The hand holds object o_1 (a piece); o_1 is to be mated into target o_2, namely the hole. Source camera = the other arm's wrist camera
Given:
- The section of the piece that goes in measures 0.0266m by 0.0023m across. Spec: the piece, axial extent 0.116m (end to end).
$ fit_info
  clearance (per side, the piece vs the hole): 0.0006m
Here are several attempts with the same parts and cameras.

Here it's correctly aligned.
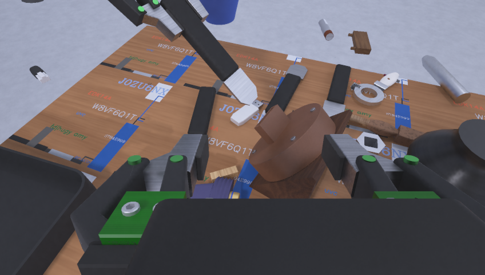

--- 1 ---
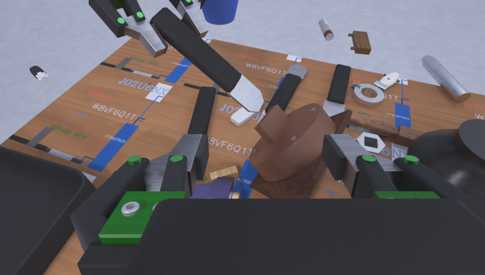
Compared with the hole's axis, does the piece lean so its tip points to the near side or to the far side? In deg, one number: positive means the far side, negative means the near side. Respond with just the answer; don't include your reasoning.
6.9

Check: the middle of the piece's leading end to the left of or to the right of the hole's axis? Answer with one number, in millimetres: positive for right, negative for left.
2

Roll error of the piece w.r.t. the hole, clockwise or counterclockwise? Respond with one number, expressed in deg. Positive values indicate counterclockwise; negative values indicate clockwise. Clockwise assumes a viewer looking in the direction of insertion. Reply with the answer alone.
1.4

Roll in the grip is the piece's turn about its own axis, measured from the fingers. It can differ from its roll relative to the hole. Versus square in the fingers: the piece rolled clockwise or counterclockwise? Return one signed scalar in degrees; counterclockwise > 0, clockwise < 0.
6.1

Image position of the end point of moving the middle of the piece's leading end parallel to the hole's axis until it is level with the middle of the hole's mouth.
(268, 115)

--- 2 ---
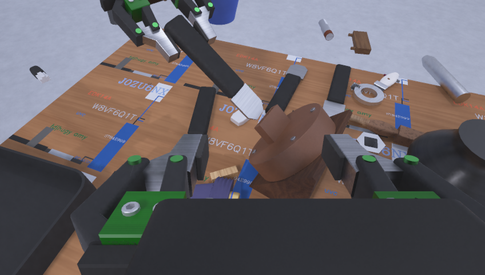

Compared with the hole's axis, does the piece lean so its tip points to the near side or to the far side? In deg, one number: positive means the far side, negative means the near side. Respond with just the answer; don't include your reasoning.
2.7

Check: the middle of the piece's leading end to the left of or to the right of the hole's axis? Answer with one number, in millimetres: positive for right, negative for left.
-4

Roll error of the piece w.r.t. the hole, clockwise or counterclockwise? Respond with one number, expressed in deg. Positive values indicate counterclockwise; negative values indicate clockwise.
-0.2

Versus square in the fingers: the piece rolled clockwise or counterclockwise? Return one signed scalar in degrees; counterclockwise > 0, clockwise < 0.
10.3

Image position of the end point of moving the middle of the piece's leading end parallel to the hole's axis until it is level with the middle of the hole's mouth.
(262, 117)

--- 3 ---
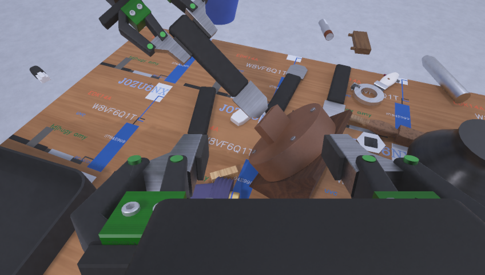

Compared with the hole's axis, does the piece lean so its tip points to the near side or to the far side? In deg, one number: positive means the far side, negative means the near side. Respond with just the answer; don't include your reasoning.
3.0

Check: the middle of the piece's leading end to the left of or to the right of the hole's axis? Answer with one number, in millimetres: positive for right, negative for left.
0

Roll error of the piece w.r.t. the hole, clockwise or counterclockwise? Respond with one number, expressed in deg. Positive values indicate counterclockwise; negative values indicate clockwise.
-22.2

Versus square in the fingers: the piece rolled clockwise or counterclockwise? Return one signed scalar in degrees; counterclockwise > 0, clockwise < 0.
0.0

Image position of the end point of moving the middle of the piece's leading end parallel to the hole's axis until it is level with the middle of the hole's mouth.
(264, 114)
